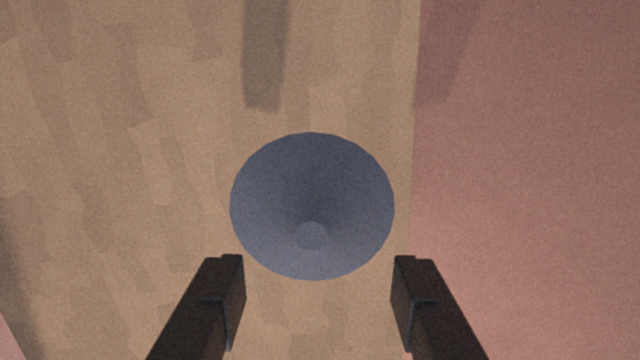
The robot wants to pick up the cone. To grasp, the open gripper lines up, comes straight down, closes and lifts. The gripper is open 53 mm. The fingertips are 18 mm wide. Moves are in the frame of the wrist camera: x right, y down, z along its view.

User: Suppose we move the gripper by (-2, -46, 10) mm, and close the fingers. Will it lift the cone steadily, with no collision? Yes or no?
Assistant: No

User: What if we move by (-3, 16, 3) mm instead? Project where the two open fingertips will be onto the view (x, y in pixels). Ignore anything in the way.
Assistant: (239, 317) and (381, 318)

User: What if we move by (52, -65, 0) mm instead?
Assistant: (389, 98) and (536, 99)
